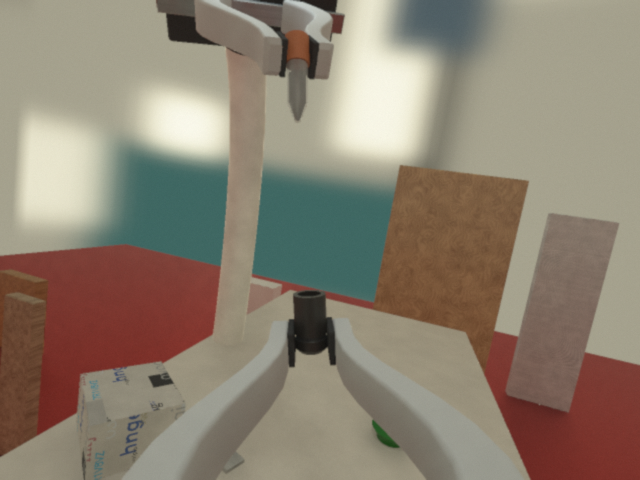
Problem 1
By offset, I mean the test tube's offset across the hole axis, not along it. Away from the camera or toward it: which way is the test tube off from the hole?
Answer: away

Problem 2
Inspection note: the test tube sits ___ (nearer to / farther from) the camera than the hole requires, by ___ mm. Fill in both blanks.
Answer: Farther from, 5.3 mm

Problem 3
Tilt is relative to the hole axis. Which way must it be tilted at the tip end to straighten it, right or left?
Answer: right

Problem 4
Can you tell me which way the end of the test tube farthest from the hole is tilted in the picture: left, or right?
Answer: Right

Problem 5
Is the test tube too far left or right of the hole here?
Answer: left

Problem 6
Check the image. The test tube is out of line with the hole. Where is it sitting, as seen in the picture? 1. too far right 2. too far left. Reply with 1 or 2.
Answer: 2

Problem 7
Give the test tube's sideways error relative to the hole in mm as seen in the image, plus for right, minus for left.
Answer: -1.6 mm

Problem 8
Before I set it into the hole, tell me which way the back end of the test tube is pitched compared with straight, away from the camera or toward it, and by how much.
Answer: Away from the camera by 9°

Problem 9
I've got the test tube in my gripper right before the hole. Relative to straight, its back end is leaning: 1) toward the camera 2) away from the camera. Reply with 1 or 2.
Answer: 2

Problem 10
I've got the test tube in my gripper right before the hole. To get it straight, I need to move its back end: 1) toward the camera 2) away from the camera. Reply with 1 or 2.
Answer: 1
